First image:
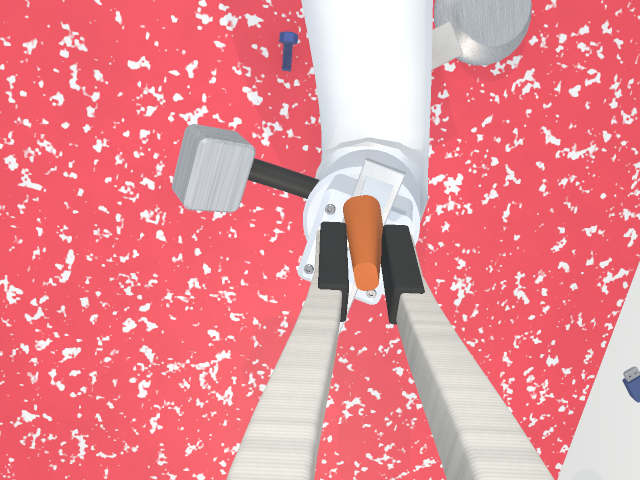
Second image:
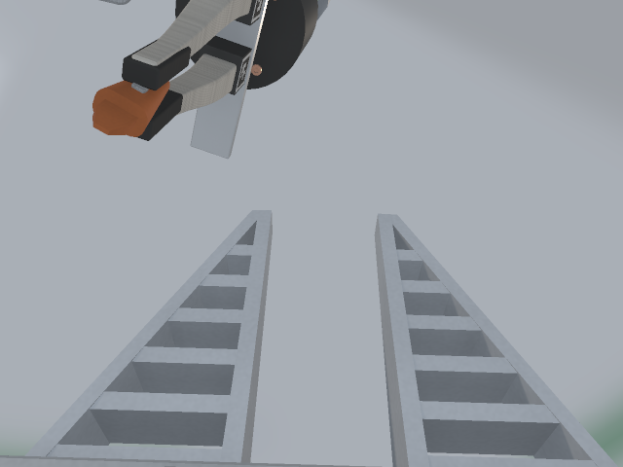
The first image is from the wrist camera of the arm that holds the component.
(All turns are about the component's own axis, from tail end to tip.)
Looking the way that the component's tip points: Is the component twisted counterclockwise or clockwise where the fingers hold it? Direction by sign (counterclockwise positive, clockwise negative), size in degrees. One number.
13

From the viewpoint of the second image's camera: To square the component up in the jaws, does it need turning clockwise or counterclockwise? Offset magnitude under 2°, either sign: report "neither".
Counterclockwise
